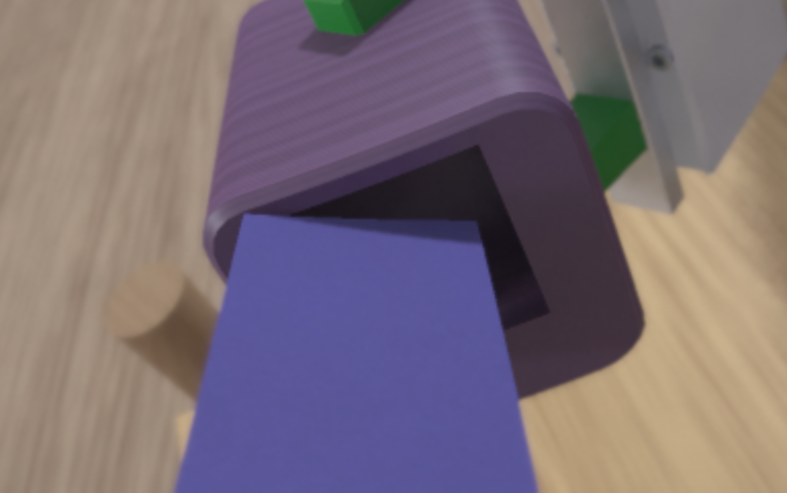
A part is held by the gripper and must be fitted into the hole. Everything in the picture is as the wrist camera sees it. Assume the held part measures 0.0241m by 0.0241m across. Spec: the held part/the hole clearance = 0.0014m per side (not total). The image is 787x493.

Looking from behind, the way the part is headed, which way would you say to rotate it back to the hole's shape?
Counterclockwise.

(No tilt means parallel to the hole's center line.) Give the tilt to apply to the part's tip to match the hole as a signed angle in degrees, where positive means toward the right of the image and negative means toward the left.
-2°

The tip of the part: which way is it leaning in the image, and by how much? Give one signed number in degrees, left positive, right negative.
-2°

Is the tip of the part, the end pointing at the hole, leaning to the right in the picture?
Yes

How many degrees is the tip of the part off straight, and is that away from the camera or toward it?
9°, away from the camera

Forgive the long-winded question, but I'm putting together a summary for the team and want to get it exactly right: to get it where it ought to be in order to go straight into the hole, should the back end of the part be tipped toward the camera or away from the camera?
Away

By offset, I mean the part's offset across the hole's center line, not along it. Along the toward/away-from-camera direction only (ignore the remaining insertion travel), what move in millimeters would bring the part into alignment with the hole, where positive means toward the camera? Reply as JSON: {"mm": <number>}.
{"mm": 2}

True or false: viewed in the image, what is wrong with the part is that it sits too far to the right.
False

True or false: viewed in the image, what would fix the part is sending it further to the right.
True

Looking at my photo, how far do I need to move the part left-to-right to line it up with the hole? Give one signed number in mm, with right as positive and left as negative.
+6 mm
